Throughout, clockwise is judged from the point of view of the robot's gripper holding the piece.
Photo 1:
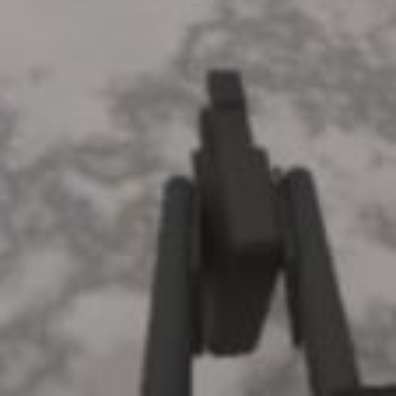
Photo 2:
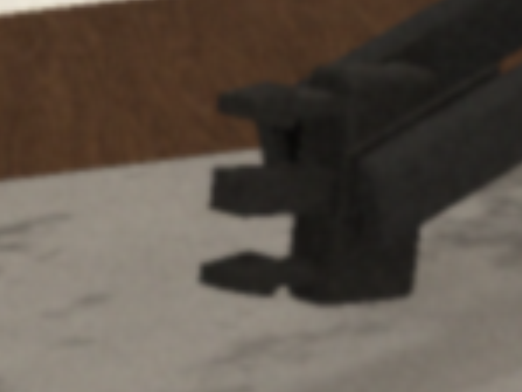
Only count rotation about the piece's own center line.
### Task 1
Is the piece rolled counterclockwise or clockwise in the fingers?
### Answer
Clockwise
